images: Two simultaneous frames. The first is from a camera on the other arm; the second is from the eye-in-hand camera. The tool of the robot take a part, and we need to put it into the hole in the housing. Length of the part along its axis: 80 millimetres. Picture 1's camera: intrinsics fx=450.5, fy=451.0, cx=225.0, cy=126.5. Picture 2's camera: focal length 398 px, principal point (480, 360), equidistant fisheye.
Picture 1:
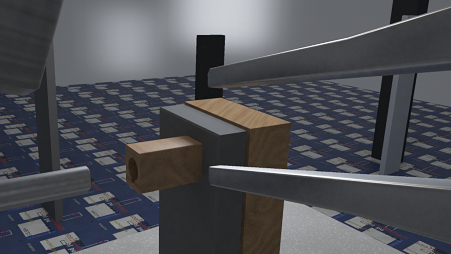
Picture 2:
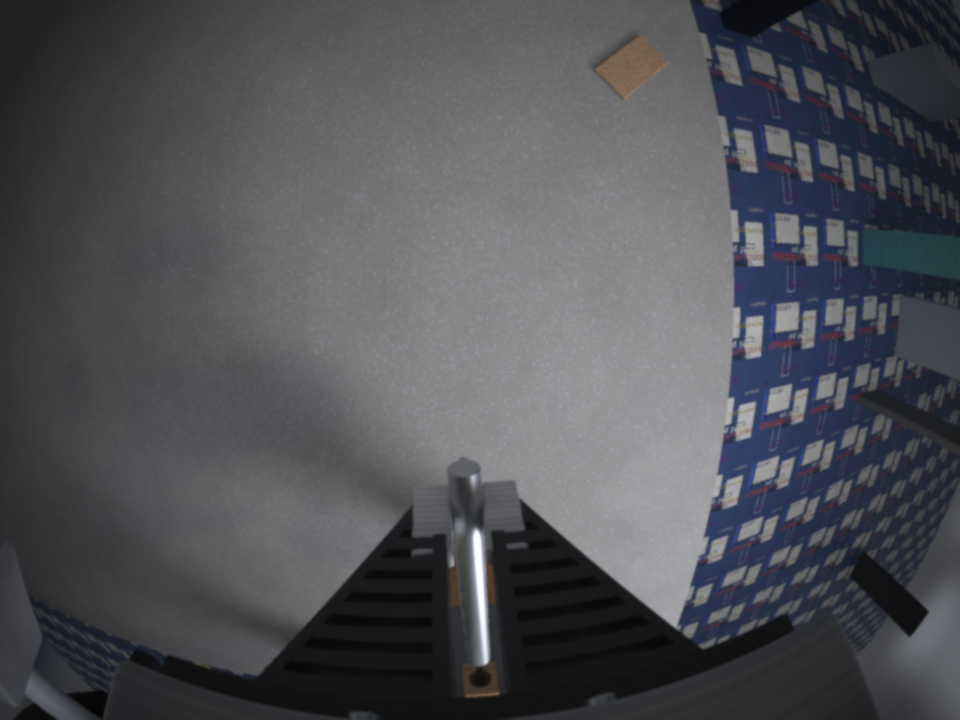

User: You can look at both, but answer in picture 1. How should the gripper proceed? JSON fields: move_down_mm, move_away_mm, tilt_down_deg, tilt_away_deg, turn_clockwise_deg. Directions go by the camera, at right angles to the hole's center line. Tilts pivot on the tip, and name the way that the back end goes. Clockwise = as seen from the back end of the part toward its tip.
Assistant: {"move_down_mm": -0.1, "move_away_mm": -0.1, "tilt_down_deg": 0, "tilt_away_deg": 0, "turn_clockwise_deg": 0}
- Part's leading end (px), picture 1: (87, 177)
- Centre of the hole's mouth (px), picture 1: (132, 169)
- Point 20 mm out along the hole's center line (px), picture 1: (74, 179)
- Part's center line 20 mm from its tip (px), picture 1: (22, 189)
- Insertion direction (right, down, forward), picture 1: [0.82, -0.12, 0.56]
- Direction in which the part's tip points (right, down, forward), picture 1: [0.82, -0.12, 0.56]
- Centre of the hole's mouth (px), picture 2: (480, 678)
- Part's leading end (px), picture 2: (478, 657)
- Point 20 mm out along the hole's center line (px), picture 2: (478, 651)
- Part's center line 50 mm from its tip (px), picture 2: (470, 561)
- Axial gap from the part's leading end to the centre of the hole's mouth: 16 mm
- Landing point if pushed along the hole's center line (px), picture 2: (480, 677)
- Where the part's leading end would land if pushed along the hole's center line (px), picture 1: (132, 169)

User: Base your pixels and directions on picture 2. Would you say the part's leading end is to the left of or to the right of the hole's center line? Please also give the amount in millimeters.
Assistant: 0 mm

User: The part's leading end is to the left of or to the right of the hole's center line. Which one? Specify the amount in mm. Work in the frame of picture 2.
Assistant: 0 mm
